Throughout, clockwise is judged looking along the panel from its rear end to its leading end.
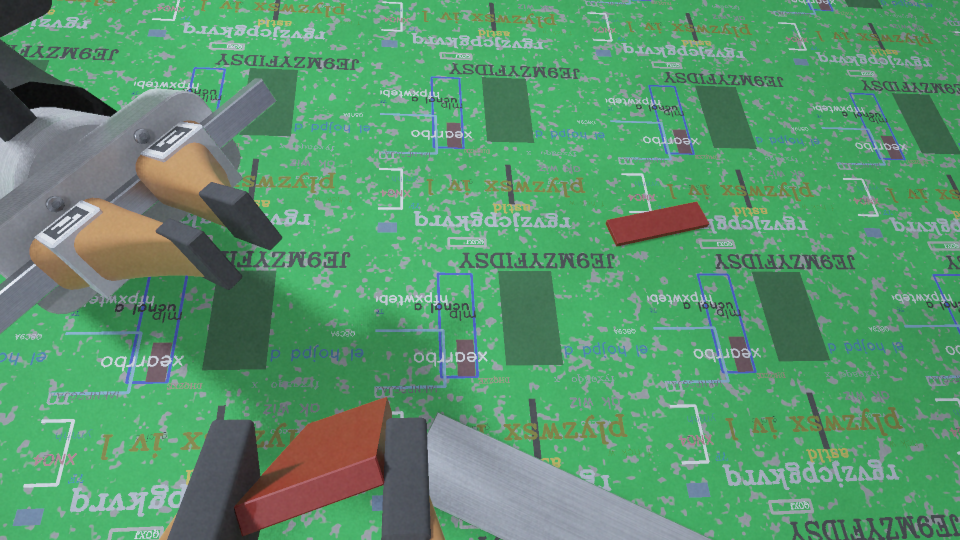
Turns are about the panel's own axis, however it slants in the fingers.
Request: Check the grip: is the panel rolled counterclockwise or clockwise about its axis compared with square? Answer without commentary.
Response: Counterclockwise
